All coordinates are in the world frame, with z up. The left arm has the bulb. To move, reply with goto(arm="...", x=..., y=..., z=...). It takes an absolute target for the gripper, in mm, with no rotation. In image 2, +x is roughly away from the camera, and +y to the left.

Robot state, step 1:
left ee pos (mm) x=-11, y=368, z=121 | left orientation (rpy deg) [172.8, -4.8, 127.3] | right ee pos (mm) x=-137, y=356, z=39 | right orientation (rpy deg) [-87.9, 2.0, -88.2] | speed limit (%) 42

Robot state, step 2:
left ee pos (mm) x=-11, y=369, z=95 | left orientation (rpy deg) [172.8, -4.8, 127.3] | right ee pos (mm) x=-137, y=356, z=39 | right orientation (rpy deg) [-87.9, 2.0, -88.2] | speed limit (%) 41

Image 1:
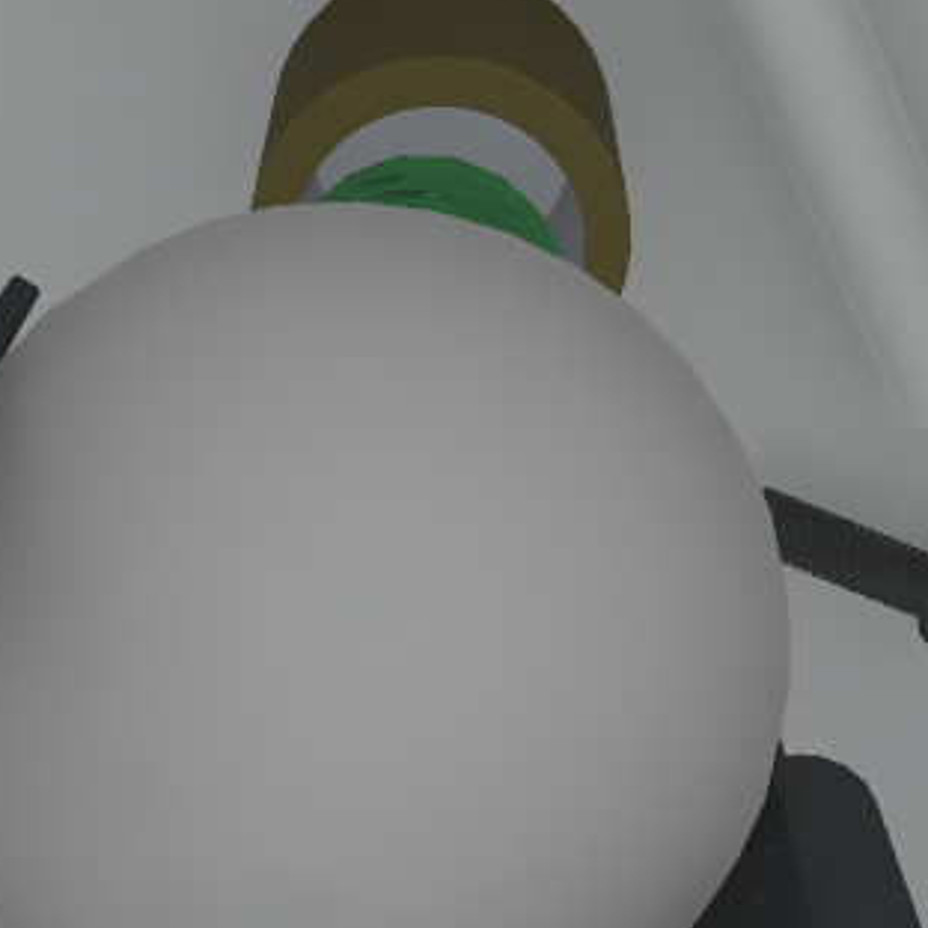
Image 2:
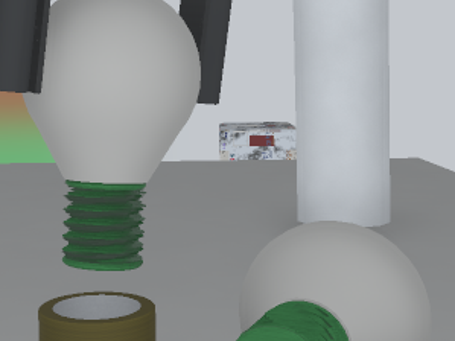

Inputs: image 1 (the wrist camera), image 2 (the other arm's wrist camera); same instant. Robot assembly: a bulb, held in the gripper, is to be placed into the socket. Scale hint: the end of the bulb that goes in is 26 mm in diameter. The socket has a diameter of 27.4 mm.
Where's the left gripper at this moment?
x=-11, y=369, z=95
